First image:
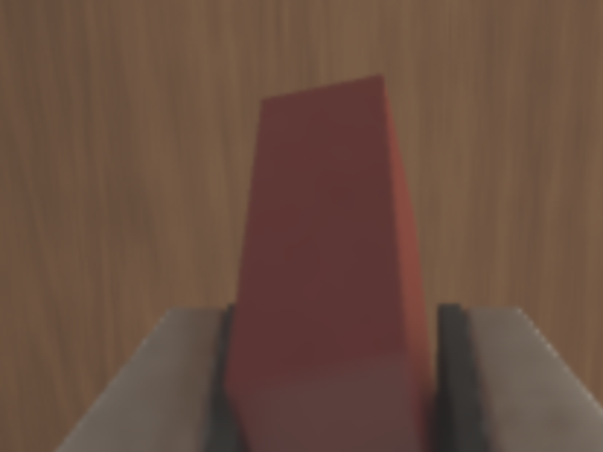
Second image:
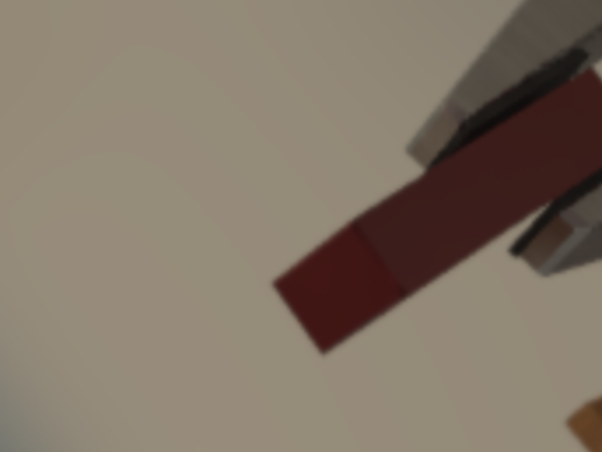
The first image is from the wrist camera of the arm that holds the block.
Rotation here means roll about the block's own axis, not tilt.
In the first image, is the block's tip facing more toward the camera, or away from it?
away

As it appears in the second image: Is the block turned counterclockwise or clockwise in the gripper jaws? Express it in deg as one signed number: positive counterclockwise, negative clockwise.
-12
